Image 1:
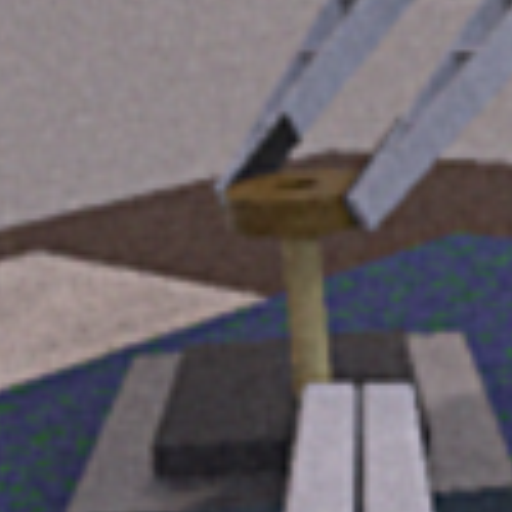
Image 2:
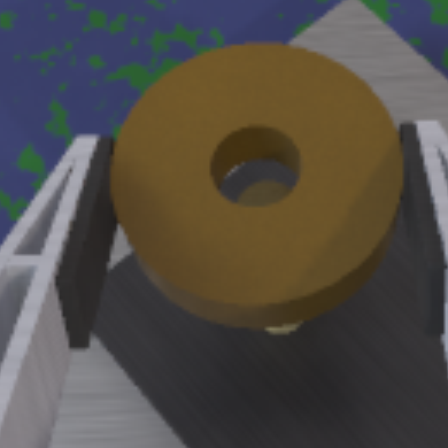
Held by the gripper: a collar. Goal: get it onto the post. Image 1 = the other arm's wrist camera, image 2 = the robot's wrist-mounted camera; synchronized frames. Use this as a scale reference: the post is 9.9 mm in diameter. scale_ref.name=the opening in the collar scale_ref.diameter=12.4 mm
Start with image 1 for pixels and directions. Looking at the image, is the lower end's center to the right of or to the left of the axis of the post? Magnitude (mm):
0.5 mm right
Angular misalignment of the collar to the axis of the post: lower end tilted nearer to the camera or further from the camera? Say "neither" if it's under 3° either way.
neither
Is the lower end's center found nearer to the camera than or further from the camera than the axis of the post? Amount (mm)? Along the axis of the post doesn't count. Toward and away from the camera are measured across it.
0.5 mm nearer
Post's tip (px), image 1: [299, 237]
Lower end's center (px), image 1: [300, 221]
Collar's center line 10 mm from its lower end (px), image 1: [296, 184]
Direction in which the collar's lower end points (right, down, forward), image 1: [0.08, 0.96, 0.25]
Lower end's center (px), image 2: [260, 197]
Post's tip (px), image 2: [267, 211]
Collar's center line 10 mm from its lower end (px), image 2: [256, 165]
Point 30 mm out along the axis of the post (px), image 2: [254, 111]
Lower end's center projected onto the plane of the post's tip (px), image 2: [262, 210]
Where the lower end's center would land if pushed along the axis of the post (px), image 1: [301, 238]
